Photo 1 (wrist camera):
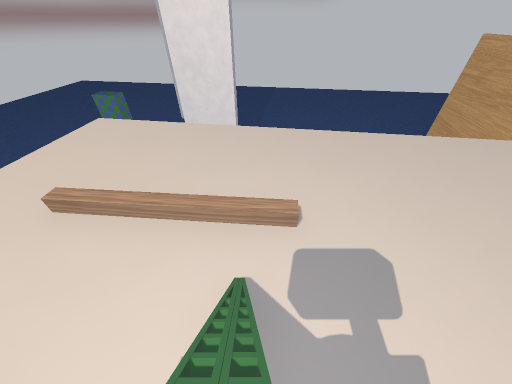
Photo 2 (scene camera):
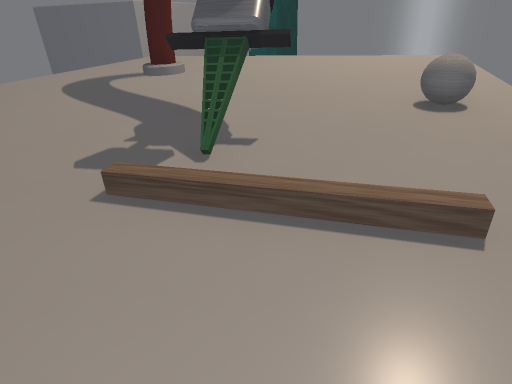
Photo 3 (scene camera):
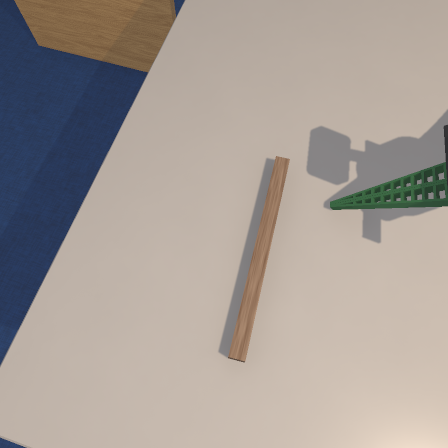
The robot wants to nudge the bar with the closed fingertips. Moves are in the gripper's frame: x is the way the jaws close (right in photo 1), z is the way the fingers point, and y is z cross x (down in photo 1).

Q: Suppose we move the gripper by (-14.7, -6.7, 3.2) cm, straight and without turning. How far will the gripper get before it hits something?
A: All the way

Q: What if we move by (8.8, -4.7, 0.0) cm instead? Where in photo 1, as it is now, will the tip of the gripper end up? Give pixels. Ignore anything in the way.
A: (375, 208)

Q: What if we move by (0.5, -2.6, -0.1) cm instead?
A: (247, 242)
